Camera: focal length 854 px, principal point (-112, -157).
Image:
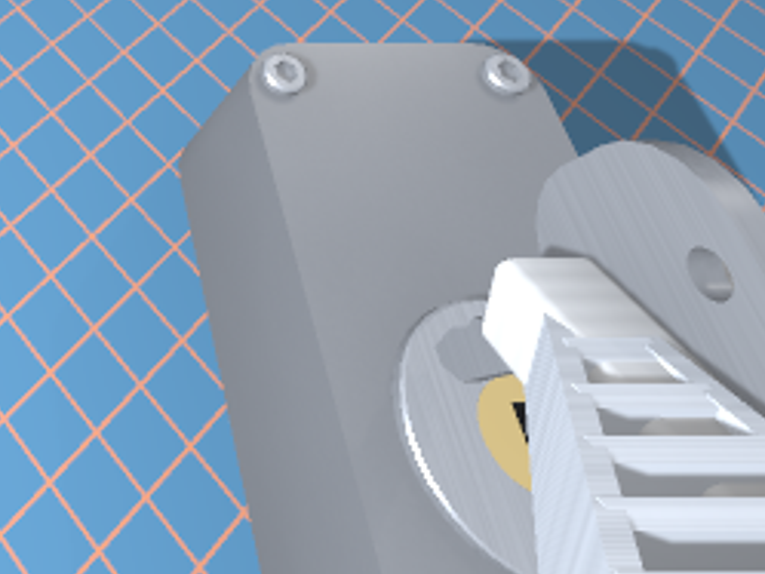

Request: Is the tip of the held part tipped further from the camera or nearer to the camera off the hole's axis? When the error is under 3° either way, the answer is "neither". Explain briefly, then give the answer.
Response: If it were straight, the held part would be seen about 30° from end-on
It's seen about 30° from end-on
Its back end leans 30 - 30 = 0°
So: neither

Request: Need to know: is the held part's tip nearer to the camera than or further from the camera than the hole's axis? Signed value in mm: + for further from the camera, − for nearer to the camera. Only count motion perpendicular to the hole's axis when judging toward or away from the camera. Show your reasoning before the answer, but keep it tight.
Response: Tip at (445, 355), hole at (532, 434)
Gap along the axis ≈ 3.2 mm
Pushed straight in, it lands at (432, 359)
Its miss has a component of 57.8 px nearer to the camera
Scale that way ≈ 7.7 px/mm
Offset = 57.8 / 7.7 = 7.5 mm
So: -7.5

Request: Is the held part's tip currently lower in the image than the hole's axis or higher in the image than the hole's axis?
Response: higher

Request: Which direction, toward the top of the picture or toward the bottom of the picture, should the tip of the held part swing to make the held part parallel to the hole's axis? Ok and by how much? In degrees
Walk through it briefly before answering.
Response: Tip at (445, 355)
30 mm back along its center line: (609, 308)
If it were straight, that would be at (609, 308)
The difference has a component of 0.0 px toward the bottom of the picture
At about 13.76 px/mm, that's 0.0 / 13.76 = 0.0 mm
Its back end leans asin(0.0 / 30) = 0° that way
So: 0°

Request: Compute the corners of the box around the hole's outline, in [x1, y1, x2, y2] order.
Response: [511, 402, 555, 467]

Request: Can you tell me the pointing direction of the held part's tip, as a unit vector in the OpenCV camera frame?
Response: [0.00, 0.62, 0.79]

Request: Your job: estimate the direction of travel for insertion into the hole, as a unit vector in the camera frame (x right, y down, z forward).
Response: [0.00, 0.62, 0.79]
